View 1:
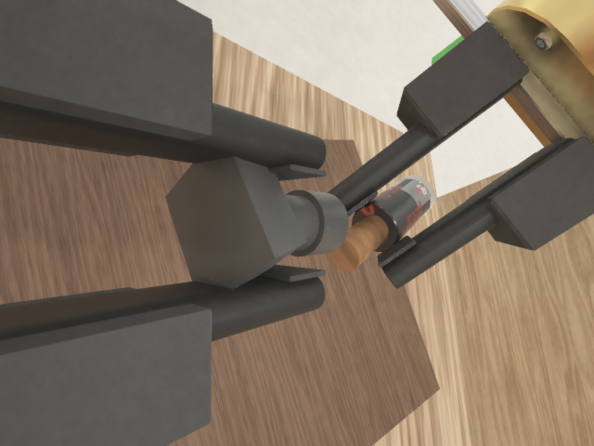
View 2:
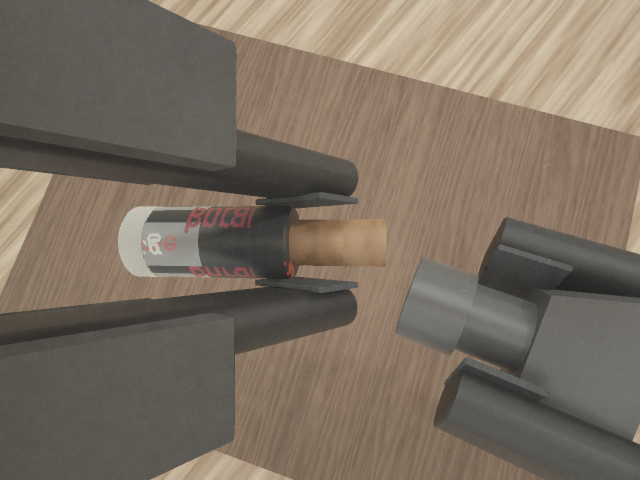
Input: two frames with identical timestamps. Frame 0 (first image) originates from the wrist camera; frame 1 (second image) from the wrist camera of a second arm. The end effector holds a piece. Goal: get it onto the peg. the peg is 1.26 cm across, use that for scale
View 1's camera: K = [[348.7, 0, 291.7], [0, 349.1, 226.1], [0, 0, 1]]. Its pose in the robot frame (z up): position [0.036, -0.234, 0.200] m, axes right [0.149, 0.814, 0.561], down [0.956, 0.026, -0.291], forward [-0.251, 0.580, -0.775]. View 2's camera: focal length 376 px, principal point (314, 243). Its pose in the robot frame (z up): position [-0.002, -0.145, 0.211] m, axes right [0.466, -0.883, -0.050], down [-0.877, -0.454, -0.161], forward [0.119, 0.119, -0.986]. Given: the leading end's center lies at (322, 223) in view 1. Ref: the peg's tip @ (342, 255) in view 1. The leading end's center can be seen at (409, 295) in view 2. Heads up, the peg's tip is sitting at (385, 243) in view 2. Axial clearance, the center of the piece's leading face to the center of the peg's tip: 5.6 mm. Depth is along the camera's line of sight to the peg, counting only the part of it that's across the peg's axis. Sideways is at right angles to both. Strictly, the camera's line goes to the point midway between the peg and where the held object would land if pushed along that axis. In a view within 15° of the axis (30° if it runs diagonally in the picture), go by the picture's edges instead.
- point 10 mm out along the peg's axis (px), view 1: (327, 268)
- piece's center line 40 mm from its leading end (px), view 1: (225, 222)
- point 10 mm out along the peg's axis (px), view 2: (425, 243)
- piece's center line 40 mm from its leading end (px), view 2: (593, 364)
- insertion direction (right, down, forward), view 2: [-0.99, -0.01, 0.17]
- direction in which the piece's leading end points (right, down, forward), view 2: [-0.89, -0.32, 0.32]
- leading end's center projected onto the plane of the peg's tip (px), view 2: (385, 294)
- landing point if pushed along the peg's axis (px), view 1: (331, 217)
